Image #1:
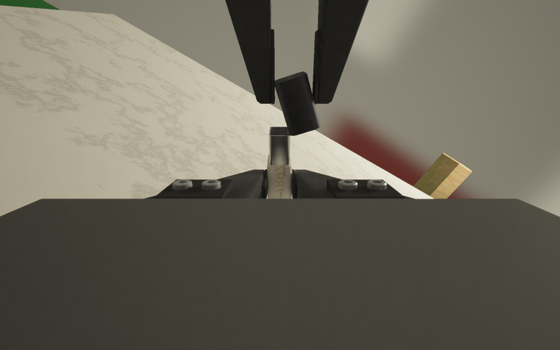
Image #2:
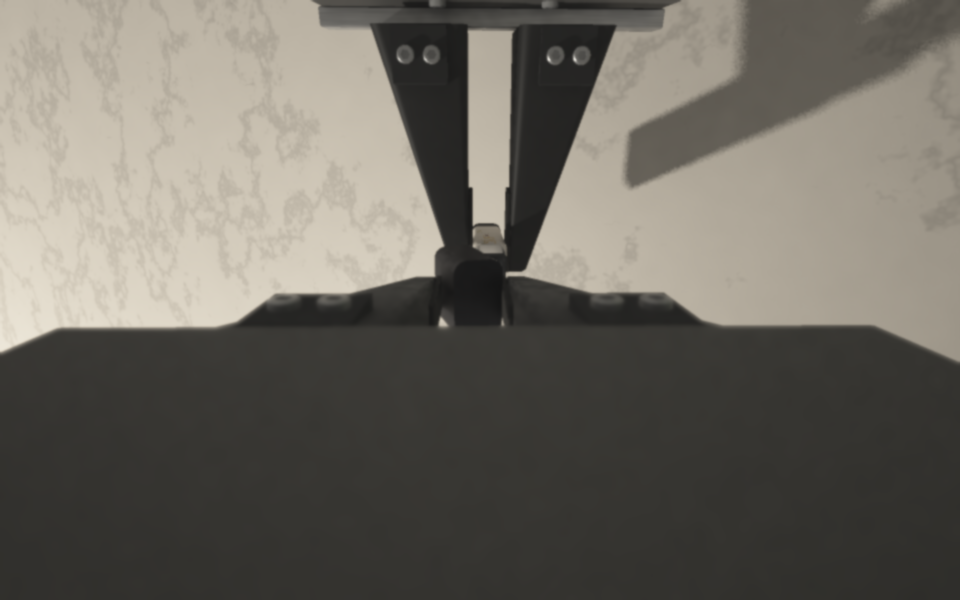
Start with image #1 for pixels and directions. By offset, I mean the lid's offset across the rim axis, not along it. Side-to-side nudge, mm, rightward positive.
-12 mm
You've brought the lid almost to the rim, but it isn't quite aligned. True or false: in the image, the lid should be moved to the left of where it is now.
True
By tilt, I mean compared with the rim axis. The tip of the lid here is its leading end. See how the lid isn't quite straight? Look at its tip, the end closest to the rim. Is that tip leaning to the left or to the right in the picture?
Right
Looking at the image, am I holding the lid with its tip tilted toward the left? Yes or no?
No
